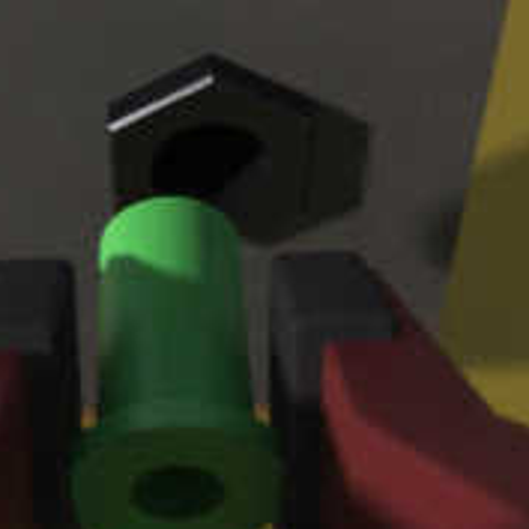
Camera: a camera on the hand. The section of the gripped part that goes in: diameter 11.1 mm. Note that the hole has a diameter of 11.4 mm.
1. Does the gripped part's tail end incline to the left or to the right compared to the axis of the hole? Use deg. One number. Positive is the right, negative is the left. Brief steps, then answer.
Tip at (170, 248)
20 mm back along its center line: (176, 455)
If it were straight, that would be at (175, 455)
The difference has a component of 0.9 px to the right
At about 14.68 px/mm, that's 0.9 / 14.68 = 0.1 mm
Its tail end leans asin(0.1 / 20) = 0° that way
Answer: 0
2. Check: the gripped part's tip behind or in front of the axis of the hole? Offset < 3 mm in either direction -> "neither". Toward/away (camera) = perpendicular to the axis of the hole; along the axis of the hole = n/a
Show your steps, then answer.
Tip at (170, 248), hole at (211, 171)
Gap along the axis ≈ 13.8 mm
Pushed straight in, it lands at (167, 138)
Its miss has a component of 35.2 px toward the viewer
Scale that way ≈ 8.54 px/mm
Offset = 35.2 / 8.54 = 4.1 mm
Answer: in front
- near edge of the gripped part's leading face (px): (166, 197)
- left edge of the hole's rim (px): (149, 174)
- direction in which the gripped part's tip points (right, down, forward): [-0.03, -0.71, 0.70]
